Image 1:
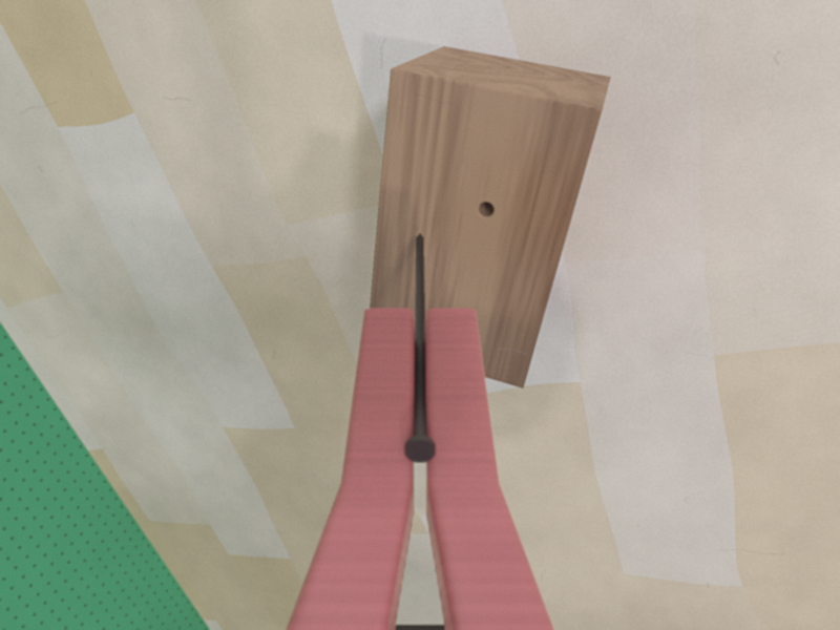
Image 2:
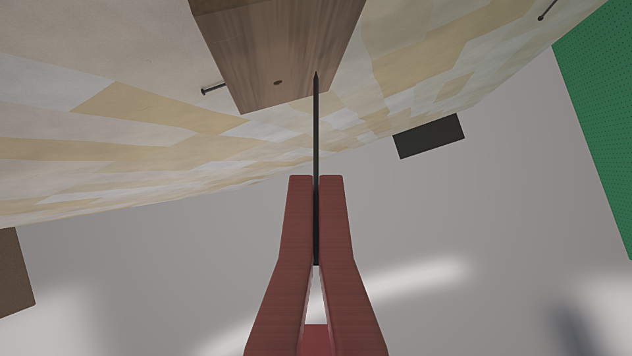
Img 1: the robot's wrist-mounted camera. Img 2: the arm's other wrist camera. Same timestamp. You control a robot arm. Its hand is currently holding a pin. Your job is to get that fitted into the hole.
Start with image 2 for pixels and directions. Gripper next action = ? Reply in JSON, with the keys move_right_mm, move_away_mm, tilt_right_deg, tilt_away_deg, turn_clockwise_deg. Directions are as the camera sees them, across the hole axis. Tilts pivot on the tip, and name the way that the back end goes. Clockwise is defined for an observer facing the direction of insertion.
{"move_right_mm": -16.2, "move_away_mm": 6.2, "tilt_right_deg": 18, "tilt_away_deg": 2, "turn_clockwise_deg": 0}
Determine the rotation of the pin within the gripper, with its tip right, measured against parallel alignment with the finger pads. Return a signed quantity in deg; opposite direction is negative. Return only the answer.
0
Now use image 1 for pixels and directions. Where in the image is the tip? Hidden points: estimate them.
[420, 233]
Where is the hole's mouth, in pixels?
[486, 209]
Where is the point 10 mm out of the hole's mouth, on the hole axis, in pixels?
[476, 224]
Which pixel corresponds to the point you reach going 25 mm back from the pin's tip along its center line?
[420, 282]
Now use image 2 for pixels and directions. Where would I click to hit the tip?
[315, 71]
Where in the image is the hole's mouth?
[278, 82]
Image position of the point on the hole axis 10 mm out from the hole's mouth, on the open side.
[285, 105]
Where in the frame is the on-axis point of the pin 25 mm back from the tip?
[315, 133]
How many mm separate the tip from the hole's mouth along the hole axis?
3.1 mm
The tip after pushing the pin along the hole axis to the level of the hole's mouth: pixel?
[313, 63]
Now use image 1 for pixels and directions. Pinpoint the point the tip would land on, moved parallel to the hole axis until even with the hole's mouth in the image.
[423, 229]
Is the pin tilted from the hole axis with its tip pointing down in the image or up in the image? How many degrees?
1 degree up
